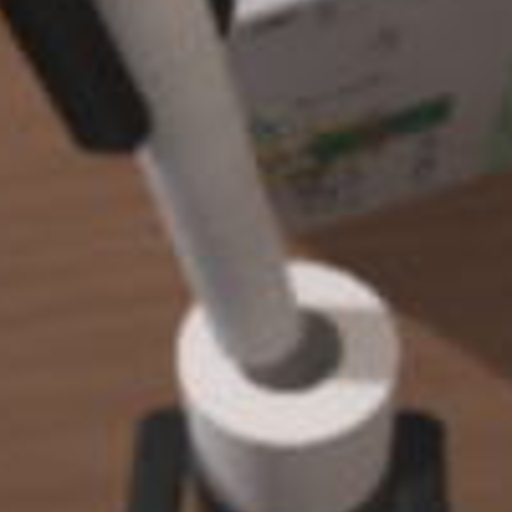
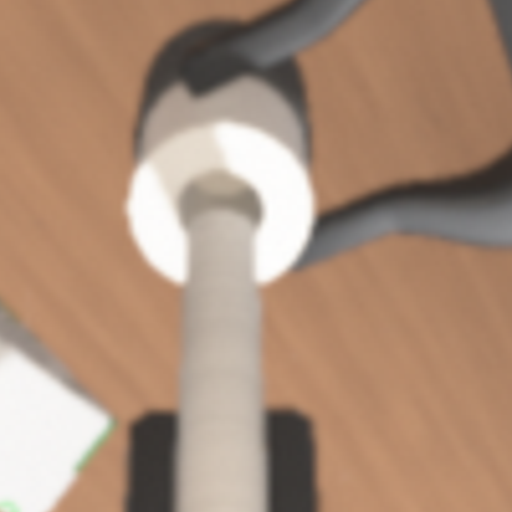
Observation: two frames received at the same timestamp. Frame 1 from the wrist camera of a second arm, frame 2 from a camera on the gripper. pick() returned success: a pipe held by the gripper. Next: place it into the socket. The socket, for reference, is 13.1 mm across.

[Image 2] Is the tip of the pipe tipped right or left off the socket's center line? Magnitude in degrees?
Left, 1°
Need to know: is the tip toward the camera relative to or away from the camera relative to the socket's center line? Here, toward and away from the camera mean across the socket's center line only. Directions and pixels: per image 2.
Away
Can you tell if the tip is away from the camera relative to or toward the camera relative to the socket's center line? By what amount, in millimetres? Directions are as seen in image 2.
Away, 4 mm
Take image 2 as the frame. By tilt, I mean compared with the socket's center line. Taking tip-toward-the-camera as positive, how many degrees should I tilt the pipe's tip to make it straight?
-12 degrees
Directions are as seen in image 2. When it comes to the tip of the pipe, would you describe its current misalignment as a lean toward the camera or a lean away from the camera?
Toward
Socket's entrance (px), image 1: (288, 348)
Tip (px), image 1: (259, 331)
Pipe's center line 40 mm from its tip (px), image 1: (155, 37)
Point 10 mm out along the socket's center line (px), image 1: (285, 294)
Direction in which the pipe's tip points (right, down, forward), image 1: [0.20, 0.57, 0.80]
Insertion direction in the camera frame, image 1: [0.02, 0.51, 0.86]
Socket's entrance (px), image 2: (220, 212)
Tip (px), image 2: (221, 239)
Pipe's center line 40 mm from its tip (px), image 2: (221, 448)
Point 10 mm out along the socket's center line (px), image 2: (219, 244)
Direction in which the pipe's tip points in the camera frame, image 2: [-0.02, -0.76, 0.65]
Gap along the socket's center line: 1 mm
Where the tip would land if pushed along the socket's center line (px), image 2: (221, 235)
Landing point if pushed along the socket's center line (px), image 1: (259, 337)
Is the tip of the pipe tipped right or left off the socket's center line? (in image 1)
Right
